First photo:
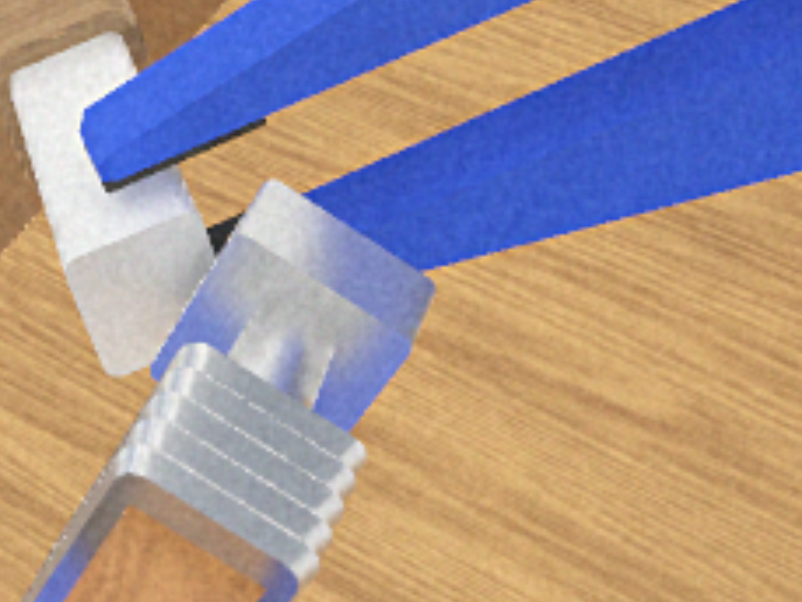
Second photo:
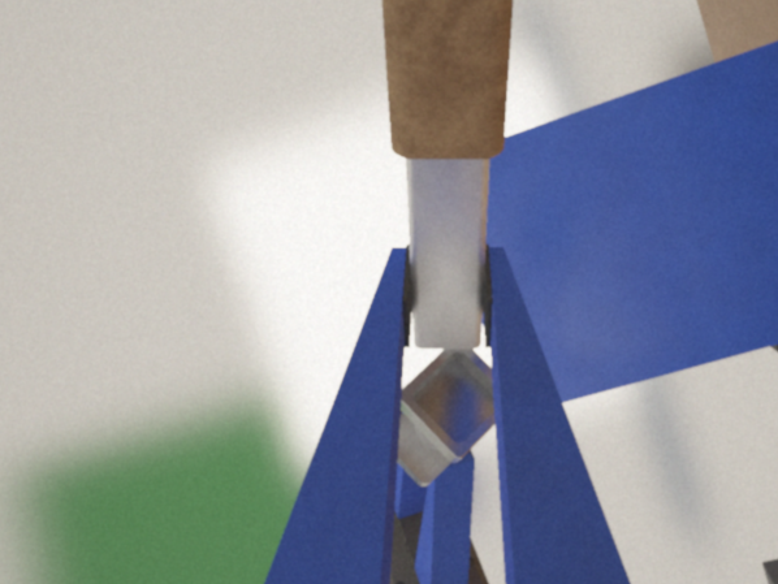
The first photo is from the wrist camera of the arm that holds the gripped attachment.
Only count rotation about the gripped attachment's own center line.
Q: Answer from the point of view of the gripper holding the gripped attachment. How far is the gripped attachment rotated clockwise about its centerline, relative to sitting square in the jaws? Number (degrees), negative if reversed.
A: 25
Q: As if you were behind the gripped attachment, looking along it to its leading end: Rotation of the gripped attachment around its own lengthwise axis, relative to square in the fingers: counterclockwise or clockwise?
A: clockwise
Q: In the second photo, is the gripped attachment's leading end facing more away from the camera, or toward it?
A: toward
